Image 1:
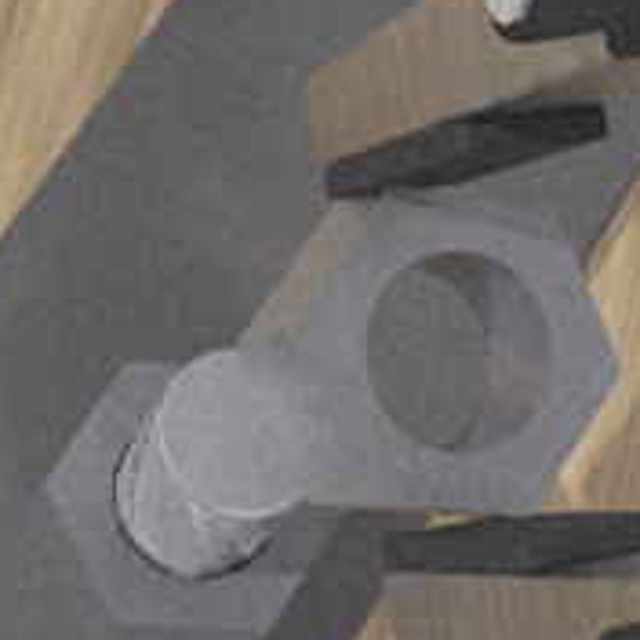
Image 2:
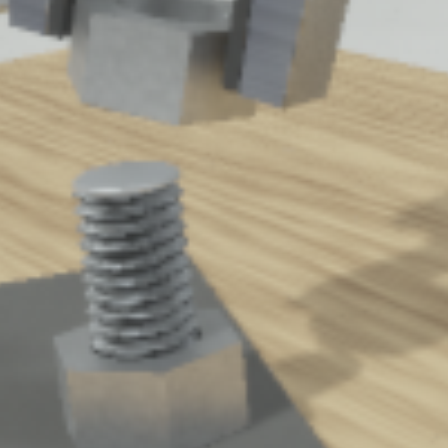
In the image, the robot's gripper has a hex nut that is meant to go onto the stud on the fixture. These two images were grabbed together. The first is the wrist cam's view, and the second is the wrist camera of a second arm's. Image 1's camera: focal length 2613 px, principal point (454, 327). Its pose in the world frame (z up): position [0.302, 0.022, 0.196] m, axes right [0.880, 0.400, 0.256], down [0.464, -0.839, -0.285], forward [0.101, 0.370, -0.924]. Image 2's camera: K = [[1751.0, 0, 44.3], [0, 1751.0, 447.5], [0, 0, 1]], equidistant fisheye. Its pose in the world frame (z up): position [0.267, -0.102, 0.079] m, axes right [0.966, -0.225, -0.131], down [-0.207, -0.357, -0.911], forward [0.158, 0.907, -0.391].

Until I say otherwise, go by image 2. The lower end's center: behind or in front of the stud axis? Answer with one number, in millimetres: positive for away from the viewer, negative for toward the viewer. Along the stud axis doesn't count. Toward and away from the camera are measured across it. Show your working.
Image 2: lower end at (159, 96), stud at (125, 174)
Image 1: lower end at (399, 362), stud at (245, 429)
Let g be the gap along the axis, d the offset away from image 2's camera, and s the offset to the right in image 2
s ≈ 4.6 mm
In image 2 it looks 8.1 mm out along the axis: 0.97 g + 0.25 d = 8.1
In image 1 it looks 9.4 mm out along the axis: 0.31 g + 0.95 d - 0.09 s = 9.4
Solving: g = 6.2 mm, d = 8.3 mm
Answer: 8.3
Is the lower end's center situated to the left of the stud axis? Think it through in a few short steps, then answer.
Lower end at (159, 96), stud at (125, 174)
Gap along the axis ≈ 6.2 mm
Pushed straight on, it lands at (165, 150)
Its miss has a component of 42.7 px to the right
Scale that way ≈ 9.19 px/mm
Offset = 42.7 / 9.19 = 4.6 mm
Answer: No
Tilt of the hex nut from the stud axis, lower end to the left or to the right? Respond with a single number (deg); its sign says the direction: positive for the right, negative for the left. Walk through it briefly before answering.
Lower end at (159, 96)
10 mm back along its center line: (170, 9)
If it were straight, that would be at (148, 7)
The difference has a component of 21.8 px to the right
At about 9.22 px/mm, that's 21.8 / 9.22 = 2.4 mm
Its upper end leans asin(2.4 / 10) = 14° that way, so its lower end points to the left
Answer: -14
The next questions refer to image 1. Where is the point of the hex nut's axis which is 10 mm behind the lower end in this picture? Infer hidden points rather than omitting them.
(459, 352)
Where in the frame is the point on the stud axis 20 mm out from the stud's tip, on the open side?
(307, 344)
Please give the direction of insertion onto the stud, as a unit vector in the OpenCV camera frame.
[-0.26, 0.28, 0.92]
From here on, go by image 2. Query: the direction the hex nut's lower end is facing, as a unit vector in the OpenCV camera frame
[-0.11, 0.88, 0.46]
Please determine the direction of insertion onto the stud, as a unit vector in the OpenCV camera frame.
[0.13, 0.91, 0.39]
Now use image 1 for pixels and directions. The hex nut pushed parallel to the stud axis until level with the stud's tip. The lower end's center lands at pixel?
(377, 387)
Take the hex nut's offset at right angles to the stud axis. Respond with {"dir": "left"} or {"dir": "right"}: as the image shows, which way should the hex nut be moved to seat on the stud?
{"dir": "left"}
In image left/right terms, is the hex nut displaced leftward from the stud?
No
